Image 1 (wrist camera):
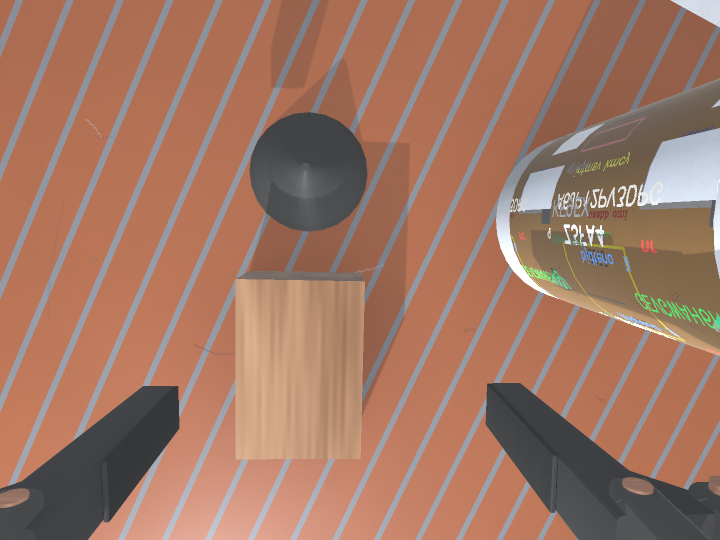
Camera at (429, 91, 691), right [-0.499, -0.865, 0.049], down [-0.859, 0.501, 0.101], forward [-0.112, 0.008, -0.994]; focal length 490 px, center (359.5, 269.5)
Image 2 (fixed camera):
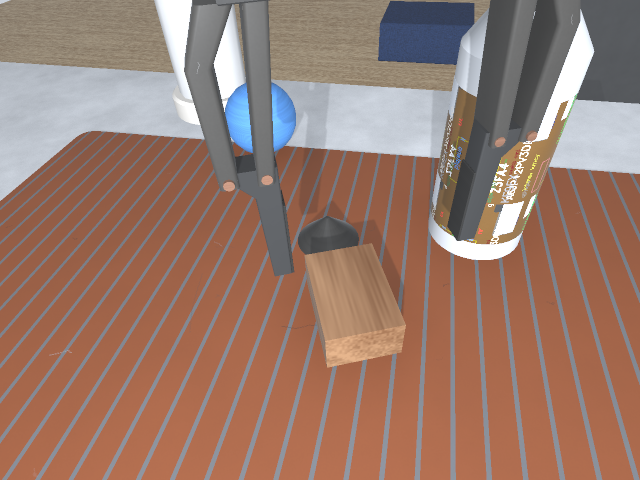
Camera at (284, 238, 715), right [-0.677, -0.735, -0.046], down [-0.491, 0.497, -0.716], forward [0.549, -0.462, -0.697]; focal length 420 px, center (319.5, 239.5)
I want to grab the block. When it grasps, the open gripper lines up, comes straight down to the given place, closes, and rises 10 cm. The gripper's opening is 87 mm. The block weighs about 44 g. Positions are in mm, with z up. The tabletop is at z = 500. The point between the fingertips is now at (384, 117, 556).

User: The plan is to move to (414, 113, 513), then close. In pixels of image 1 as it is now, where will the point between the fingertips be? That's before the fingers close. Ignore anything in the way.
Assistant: (305, 286)

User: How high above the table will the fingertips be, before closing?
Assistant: 13 mm

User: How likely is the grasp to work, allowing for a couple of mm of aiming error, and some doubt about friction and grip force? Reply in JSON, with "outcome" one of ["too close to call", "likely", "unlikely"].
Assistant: {"outcome": "likely"}

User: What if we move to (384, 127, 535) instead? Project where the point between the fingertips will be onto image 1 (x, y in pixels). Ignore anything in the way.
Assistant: (310, 395)

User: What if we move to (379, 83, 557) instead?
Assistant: (448, 360)

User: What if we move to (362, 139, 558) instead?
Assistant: (308, 510)
